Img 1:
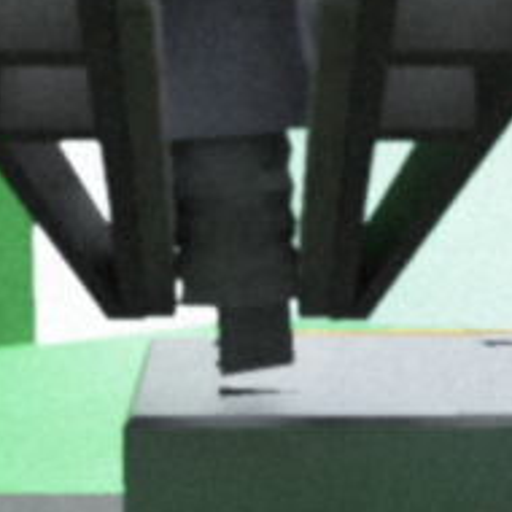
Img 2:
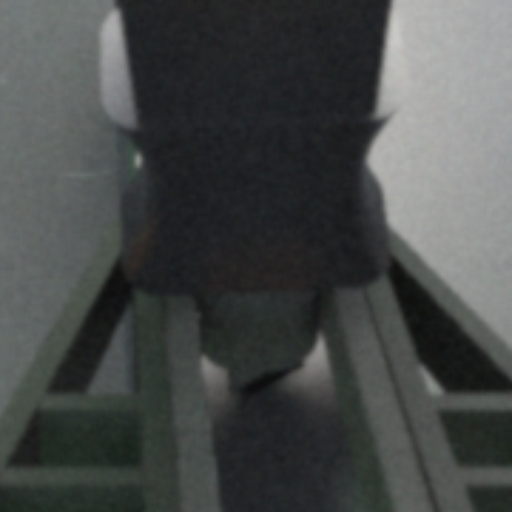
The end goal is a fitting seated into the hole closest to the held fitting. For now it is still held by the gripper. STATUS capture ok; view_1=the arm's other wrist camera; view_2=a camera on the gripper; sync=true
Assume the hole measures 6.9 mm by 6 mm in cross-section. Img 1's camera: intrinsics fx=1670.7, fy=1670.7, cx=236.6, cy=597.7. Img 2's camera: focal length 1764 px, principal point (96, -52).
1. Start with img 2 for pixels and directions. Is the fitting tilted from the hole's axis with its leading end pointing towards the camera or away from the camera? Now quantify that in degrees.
4° away

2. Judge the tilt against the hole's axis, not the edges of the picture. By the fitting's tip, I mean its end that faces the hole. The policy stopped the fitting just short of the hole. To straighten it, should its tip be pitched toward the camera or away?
Its tip should be pitched toward the camera.

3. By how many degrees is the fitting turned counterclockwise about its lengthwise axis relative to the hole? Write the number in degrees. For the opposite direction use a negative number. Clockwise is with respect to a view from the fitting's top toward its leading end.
-1
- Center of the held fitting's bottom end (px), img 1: (245, 368)
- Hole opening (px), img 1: (245, 391)
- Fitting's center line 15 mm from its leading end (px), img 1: (230, 160)
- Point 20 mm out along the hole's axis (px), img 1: (245, 112)
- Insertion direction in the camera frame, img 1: [0.00, 0.97, 0.23]
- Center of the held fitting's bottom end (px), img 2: (255, 351)
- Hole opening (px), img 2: (254, 365)
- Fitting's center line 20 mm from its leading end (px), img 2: (253, 202)
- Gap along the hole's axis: 1.7 mm
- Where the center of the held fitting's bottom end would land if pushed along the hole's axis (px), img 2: (254, 363)
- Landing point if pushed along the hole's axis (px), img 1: (245, 391)
